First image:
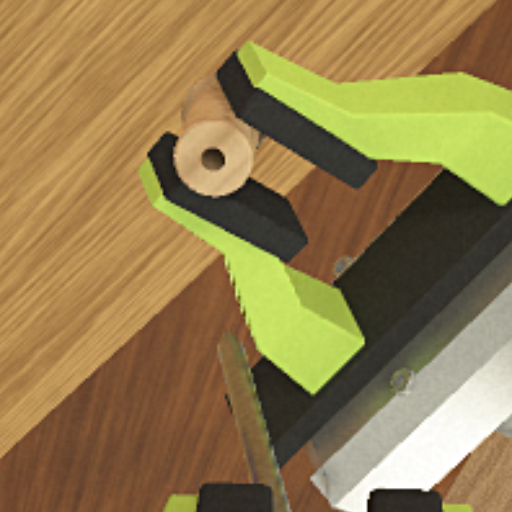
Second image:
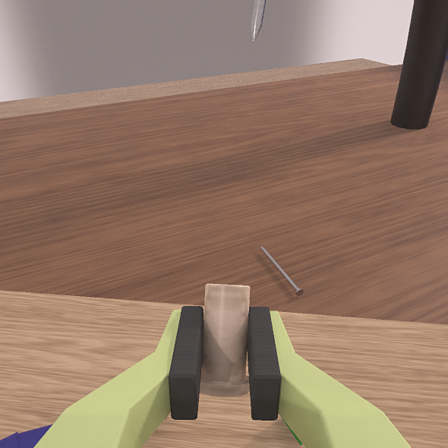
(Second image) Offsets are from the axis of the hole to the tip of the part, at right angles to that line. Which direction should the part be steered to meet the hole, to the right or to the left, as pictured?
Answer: It should be steered to the left.

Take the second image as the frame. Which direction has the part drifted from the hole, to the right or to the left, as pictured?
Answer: It has drifted to the right.

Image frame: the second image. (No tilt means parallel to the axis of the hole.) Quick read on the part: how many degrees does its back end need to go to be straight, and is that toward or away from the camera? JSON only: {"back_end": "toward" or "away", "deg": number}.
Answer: {"back_end": "away", "deg": 8}

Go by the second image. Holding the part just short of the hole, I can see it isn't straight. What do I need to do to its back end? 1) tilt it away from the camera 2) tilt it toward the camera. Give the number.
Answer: 1

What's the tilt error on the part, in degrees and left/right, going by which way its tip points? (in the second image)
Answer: 7° left

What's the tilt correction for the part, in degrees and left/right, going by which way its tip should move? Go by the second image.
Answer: 7° right

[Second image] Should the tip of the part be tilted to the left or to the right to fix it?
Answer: The tip should be tilted to the right.

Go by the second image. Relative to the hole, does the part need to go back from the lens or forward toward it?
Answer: Back from the lens, 6.0 mm.
